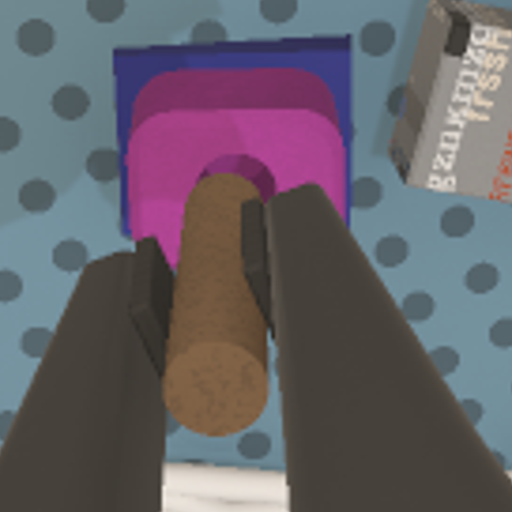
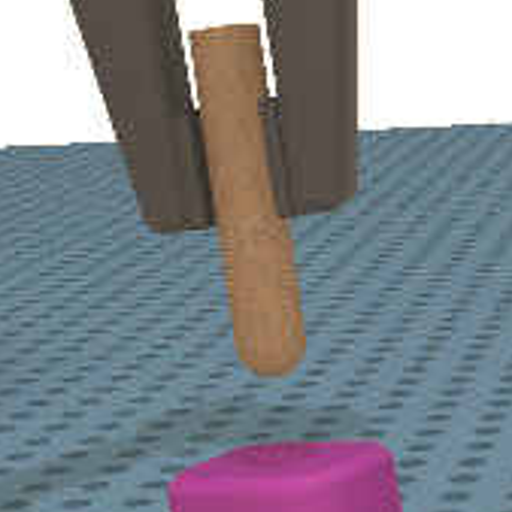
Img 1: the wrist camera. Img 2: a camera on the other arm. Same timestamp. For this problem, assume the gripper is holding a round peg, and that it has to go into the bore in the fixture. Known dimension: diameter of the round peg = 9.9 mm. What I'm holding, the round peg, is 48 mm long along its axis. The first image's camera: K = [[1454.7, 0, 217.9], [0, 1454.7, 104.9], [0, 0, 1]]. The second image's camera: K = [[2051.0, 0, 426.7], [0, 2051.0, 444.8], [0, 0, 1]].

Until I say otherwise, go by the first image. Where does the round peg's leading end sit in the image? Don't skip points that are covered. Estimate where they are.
(225,198)
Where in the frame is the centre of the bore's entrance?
(236,190)
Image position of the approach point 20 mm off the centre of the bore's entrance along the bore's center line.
(238,260)
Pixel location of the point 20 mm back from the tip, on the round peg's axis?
(222,264)
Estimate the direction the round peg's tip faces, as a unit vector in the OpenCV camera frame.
[0.02, -0.31, 0.95]
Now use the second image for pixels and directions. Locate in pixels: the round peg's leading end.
(275,376)
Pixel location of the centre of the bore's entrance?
(280,457)
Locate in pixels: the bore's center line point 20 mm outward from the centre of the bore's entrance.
(256,316)
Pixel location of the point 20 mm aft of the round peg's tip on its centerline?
(254,233)
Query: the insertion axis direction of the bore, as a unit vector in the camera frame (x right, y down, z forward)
[0.15, 0.97, 0.19]
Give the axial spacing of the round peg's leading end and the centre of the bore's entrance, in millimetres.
10.8 mm
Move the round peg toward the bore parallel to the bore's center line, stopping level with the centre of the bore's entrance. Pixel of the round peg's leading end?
(288,451)
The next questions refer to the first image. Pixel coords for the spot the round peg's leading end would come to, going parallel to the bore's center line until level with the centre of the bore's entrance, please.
(224,164)
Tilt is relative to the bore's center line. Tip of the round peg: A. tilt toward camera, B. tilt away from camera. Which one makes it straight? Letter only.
A
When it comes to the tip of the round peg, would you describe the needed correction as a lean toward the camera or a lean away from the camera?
Toward
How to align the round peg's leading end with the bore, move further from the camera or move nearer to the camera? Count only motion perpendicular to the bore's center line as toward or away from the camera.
further
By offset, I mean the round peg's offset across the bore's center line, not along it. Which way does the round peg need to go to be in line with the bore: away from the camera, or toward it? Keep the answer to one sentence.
It needs to go away from the camera.
